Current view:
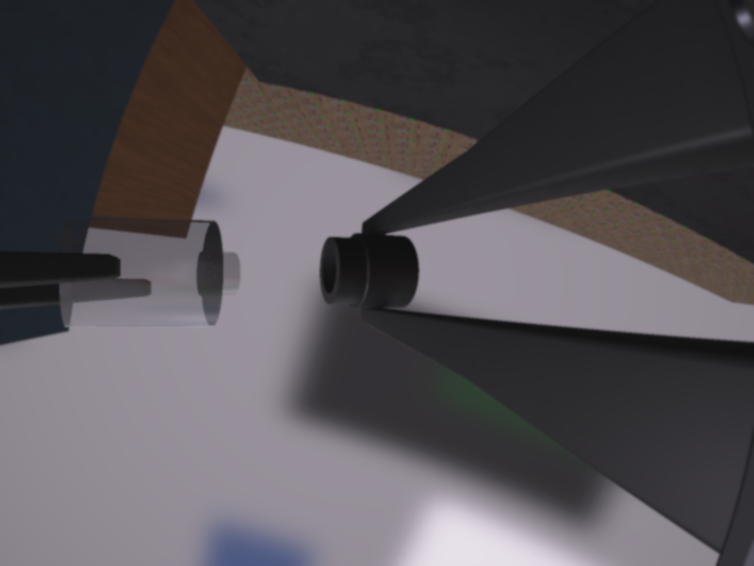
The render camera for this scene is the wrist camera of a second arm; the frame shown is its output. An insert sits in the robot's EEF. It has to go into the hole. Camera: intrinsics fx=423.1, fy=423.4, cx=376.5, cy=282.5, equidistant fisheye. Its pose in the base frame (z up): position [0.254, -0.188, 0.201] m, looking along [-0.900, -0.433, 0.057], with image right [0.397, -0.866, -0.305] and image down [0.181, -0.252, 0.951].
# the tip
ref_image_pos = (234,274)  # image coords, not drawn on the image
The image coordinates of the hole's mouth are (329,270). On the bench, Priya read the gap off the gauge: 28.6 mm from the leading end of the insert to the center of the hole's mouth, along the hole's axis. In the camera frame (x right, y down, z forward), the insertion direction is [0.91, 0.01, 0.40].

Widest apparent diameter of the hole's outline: 46 px
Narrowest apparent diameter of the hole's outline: 14 px
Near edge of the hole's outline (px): (336,270)
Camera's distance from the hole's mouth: 12.9 cm
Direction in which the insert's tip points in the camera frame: [0.82, 0.01, 0.57]
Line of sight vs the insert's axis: 74°
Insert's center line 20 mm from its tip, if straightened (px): (165,273)
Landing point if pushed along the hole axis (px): (329,275)
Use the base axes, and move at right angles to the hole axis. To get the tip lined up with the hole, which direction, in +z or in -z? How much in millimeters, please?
-z, 1 mm
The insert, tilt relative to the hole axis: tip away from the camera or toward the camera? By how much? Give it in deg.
Away, 11°
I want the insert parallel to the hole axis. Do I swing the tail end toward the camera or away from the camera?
Away
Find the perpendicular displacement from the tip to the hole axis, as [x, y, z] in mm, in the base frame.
[-0.9, 0.4, -1.4]
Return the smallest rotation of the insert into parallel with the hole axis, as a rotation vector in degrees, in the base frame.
[2, -3, 11]
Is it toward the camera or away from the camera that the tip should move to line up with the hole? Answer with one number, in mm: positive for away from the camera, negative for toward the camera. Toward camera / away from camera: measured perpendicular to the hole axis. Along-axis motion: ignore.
1
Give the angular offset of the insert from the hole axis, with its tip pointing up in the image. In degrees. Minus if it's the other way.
0
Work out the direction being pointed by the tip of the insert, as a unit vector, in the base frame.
[-0.19, -0.96, -0.21]
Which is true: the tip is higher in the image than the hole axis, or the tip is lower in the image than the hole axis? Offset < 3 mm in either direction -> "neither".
neither
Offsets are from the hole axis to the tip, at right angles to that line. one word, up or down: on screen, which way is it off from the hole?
down
